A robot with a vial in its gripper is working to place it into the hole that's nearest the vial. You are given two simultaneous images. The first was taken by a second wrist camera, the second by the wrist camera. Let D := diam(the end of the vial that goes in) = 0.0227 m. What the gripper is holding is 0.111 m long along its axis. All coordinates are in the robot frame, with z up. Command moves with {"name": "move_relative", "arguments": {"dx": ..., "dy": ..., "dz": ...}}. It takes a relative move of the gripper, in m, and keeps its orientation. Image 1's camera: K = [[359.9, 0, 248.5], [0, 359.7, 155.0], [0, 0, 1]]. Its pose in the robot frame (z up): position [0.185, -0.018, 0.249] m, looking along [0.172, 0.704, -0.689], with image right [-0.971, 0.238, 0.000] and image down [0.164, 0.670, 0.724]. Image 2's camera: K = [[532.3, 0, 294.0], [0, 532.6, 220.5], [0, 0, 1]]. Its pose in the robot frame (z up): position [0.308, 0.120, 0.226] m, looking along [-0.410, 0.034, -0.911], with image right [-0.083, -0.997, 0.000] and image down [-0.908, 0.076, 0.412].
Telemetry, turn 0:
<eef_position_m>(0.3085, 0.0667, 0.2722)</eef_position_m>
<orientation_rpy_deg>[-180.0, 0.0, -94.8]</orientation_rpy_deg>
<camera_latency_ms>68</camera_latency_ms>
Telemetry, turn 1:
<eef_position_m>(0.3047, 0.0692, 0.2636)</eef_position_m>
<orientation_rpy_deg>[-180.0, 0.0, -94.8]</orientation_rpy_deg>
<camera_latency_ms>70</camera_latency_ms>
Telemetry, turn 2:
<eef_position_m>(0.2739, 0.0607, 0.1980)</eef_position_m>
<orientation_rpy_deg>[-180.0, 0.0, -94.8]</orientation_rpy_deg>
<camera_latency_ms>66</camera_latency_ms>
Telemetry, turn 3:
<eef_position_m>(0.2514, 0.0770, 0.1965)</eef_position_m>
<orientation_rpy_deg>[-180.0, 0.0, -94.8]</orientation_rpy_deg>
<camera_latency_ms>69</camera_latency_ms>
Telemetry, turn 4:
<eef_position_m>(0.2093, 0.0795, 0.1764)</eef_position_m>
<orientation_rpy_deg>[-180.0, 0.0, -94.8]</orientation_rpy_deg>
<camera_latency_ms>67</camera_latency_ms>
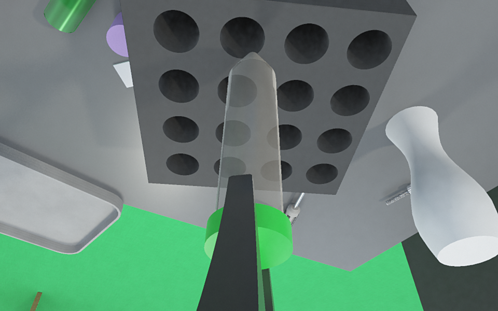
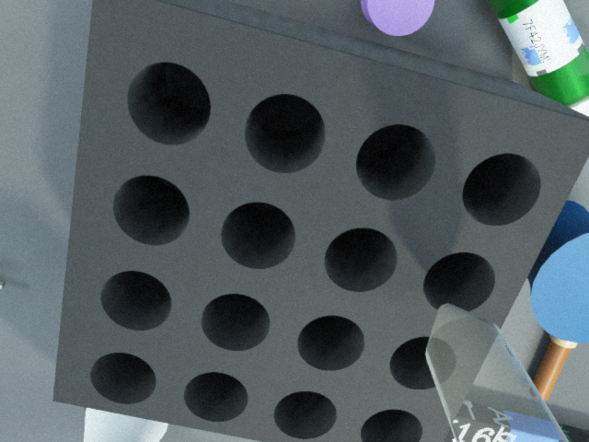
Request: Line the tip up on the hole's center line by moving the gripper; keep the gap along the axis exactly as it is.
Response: {"name": "move_relative", "arguments": {"dx": 0.0040, "dy": -0.0063, "dz": 0.0000}}
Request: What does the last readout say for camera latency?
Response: 67 ms
